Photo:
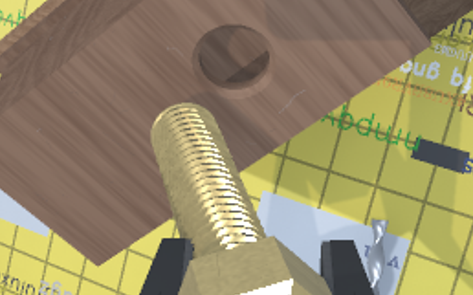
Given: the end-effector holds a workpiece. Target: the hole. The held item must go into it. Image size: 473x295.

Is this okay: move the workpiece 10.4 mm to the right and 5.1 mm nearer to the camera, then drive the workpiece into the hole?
Not yet. Swing the workpiece's rear end 13 degrees to the left and 7 degrees further from the camera, pivoting on its tip. Then make that move, and guide it straight in.
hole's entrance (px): (234,62)
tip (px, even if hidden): (184,132)
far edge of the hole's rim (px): (230,93)
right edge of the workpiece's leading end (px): (215,131)
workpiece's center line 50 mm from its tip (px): (229,258)
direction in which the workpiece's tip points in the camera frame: [-0.25, -0.56, 0.79]
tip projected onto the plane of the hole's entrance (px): (190,76)
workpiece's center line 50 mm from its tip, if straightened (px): (165,281)
